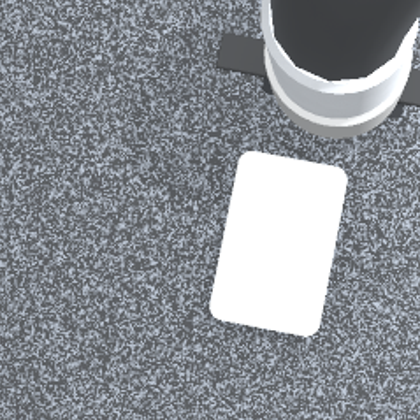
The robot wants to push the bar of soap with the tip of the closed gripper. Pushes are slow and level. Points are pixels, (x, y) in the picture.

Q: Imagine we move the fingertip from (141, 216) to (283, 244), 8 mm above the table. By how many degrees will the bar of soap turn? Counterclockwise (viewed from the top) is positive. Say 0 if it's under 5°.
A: 0

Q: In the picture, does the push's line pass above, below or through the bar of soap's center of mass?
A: Through it

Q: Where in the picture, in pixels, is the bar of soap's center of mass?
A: (279, 243)
